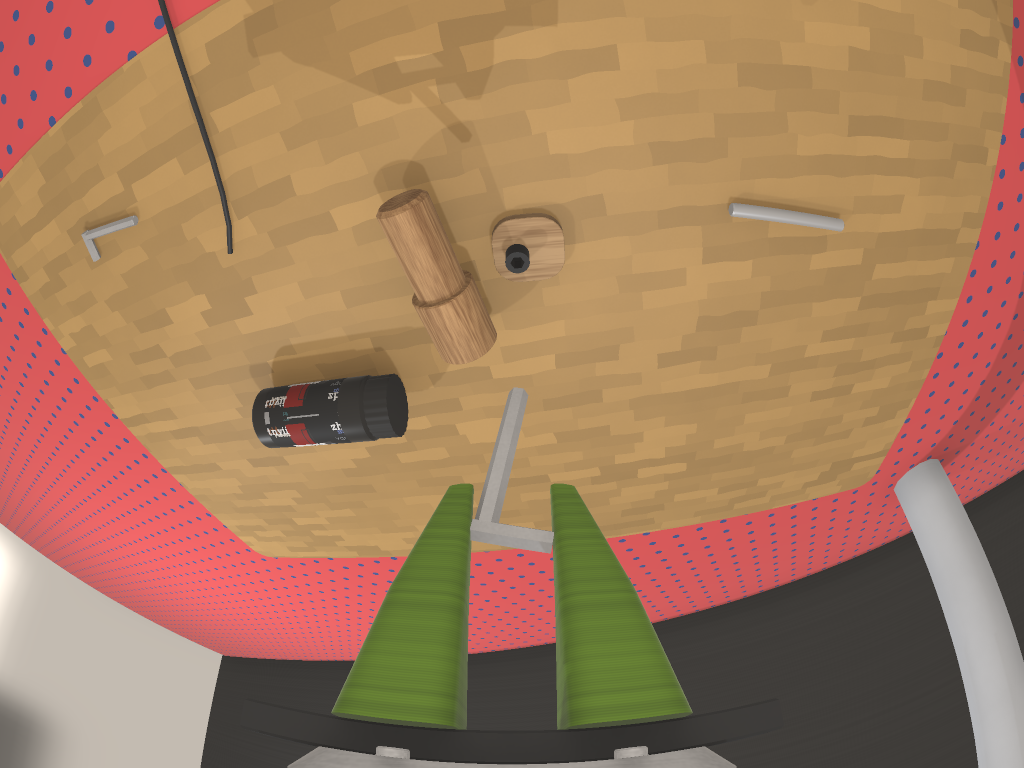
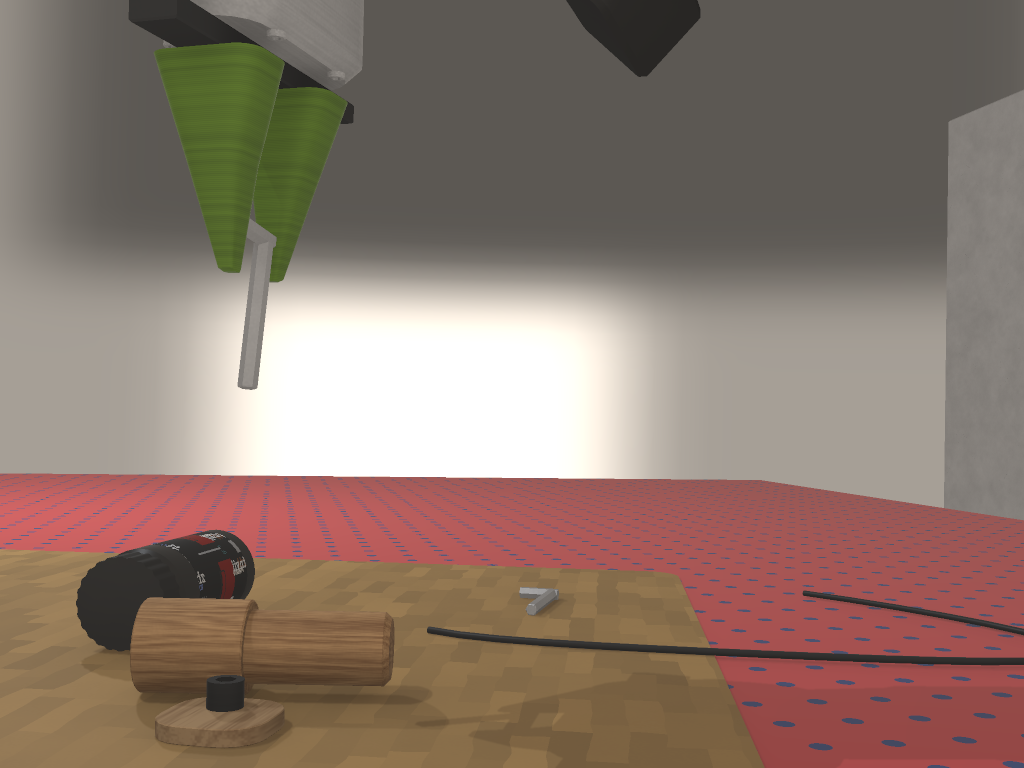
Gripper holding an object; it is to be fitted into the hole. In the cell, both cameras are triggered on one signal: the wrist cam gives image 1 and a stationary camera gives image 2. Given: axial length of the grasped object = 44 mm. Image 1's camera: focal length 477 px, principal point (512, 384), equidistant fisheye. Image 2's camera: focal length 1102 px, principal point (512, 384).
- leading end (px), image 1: (518, 393)
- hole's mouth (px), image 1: (517, 262)
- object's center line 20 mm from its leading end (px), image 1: (504, 452)
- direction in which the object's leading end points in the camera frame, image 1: [0.18, -0.69, 0.70]
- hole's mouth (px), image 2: (225, 679)
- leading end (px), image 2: (247, 388)
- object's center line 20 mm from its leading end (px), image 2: (255, 315)
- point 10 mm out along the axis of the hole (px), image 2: (226, 641)
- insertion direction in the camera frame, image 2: [-0.02, 1.00, -0.02]
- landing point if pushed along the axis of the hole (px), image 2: (239, 680)
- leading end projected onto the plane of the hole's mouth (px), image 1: (516, 254)
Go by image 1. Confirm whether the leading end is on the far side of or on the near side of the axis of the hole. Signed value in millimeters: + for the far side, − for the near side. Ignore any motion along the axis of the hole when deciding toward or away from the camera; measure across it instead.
-3.7
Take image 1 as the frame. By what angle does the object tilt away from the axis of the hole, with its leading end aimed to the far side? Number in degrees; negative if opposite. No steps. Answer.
-1
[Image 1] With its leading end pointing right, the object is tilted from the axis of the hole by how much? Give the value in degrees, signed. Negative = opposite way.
11
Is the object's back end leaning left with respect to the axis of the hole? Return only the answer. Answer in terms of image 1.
yes
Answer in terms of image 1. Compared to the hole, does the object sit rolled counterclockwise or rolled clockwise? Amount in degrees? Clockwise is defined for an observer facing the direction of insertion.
6 degrees clockwise
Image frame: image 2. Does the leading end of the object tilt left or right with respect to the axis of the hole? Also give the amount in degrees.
5 degrees left
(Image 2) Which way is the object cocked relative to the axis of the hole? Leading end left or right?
left
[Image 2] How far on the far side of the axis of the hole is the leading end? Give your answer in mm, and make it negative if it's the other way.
-1.6
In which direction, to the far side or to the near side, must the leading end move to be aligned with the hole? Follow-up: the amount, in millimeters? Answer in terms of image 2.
1.6 mm to the far side
